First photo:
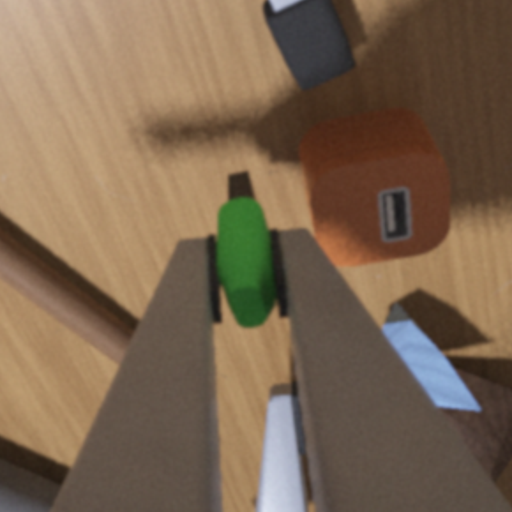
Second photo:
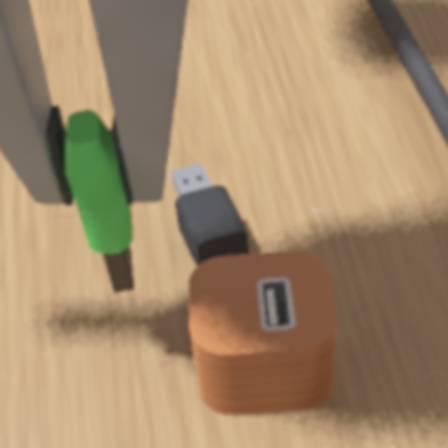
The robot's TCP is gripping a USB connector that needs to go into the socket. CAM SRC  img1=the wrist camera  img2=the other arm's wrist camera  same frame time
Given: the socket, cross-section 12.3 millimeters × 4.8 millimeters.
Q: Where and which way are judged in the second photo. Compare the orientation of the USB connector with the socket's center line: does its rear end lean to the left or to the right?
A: left
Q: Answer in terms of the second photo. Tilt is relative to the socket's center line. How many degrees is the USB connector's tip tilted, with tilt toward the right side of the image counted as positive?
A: 2°
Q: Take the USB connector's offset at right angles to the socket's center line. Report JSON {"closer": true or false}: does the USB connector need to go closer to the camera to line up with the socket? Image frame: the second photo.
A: {"closer": true}
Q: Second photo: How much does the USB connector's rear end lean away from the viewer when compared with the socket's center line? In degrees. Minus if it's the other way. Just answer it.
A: 0
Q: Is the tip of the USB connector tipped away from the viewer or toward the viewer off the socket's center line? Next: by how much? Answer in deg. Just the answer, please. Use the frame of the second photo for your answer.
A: 0°
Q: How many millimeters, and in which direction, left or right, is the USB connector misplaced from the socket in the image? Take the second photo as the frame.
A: 30.3 mm, left
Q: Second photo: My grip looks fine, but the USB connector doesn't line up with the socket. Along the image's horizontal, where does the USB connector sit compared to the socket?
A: To the left of it.
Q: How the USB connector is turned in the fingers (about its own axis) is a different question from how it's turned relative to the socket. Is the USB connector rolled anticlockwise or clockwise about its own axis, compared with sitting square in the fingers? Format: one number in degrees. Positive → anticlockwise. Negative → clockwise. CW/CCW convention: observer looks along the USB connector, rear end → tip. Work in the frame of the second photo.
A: 9
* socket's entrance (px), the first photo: [395, 215]
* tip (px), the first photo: [244, 195]
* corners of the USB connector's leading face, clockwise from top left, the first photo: [227, 173], [248, 169], [260, 215], [240, 219]
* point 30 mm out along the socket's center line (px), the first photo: [429, 309]
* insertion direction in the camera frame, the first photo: [-0.02, -0.59, 0.81]
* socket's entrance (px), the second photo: [276, 303]
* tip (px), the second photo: [123, 272]
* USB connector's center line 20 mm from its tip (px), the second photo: [101, 195]
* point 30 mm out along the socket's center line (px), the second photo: [272, 182]
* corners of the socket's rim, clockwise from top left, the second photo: [261, 283], [284, 281], [290, 325], [266, 327]
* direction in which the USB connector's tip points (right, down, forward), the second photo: [0.08, 0.56, 0.82]
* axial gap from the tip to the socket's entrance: 0.03 cm
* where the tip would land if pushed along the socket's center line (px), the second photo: [123, 273]
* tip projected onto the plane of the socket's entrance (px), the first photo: [244, 194]
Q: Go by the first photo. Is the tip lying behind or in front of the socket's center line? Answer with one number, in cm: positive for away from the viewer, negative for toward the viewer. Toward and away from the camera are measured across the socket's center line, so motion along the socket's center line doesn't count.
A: -1.46
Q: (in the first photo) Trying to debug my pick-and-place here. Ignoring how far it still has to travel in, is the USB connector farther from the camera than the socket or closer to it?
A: Closer
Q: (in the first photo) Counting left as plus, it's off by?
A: 30.0 mm
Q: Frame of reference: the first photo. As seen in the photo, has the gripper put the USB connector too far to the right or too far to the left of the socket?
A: It has put it too far to the left.
